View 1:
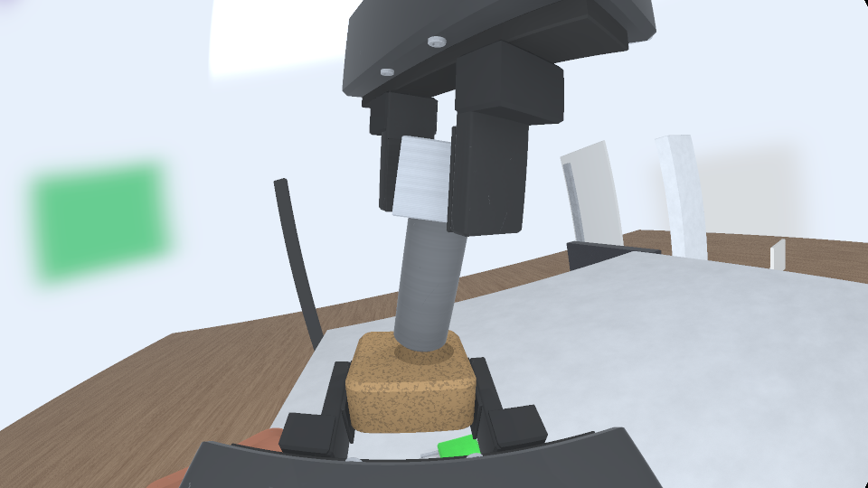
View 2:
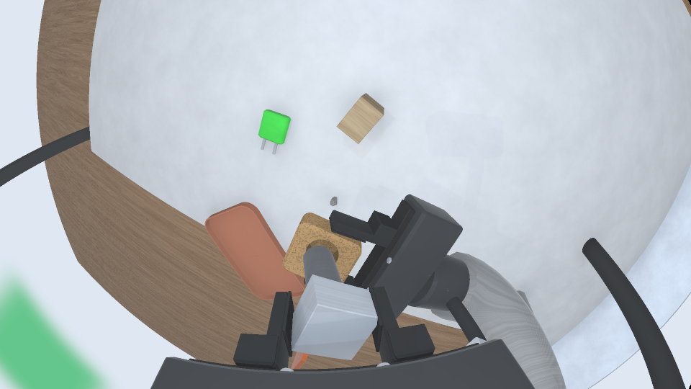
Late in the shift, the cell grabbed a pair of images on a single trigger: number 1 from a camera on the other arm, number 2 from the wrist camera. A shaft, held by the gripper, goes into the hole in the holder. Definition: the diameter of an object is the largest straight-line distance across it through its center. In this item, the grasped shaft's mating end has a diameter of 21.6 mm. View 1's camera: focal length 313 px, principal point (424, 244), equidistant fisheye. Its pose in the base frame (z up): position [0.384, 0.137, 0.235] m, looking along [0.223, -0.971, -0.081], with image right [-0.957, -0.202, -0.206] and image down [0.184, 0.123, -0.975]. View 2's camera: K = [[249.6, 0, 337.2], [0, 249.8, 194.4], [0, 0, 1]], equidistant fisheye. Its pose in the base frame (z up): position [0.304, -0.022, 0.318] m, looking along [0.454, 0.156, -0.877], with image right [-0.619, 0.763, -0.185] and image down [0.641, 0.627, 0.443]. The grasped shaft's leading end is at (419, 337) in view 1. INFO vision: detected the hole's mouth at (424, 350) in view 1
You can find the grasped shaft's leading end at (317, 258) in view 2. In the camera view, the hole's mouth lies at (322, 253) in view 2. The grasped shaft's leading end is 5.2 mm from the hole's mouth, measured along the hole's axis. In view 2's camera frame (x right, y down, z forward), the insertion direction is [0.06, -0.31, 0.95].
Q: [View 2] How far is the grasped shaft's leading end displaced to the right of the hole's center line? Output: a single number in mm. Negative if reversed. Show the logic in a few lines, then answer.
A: Leading end at (317, 258), hole at (322, 253)
Gap along the axis ≈ 5.2 mm
Pushed straight in, it lands at (318, 254)
Its miss has a component of 3.1 px to the left
Scale that way ≈ 1.37 px/mm
Offset = 3.1 / 1.37 = 2.3 mm
Final answer: -2.3
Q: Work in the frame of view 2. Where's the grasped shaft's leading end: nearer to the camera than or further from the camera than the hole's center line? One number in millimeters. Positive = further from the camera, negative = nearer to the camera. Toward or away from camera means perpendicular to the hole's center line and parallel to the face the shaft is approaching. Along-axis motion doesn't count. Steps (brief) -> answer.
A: View 2: leading end at (317, 258), hole at (322, 253)
View 1: leading end at (419, 337), hole at (424, 350)
Let g be the gap along the axis, d the offset away from view 2's camera, and s the offset to the right in view 2
s ≈ -2.3 mm
In view 2 it looks 3.7 mm out along the axis: 0.54 g + 0.84 d + 0.01 s = 3.7
In view 1 it looks 5.4 mm out along the axis: 0.89 g - 0.12 d - 0.43 s = 5.4
Solving: g = 5.1 mm, d = 1.1 mm
Final answer: 1.1
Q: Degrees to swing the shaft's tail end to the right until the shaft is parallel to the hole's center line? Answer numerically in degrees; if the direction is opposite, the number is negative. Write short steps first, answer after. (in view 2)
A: Leading end at (317, 258)
50 mm back along its center line: (328, 302)
If it were straight, that would be at (306, 306)
The difference has a component of 20.2 px to the right
At about 1.85 px/mm, that's 20.2 / 1.85 = 10.9 mm
Its tail end leans asin(10.9 / 50) = 13° that way, so its leading end points to the left
Final answer: -13
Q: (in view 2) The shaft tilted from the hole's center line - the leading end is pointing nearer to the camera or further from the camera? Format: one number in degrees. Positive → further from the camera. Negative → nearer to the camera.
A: 6
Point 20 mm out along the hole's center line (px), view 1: (423, 304)
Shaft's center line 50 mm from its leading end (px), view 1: (439, 218)
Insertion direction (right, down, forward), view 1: [0.02, 0.99, 0.12]
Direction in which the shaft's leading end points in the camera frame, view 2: [-0.18, -0.26, 0.95]
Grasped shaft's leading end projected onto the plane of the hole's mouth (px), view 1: (419, 349)
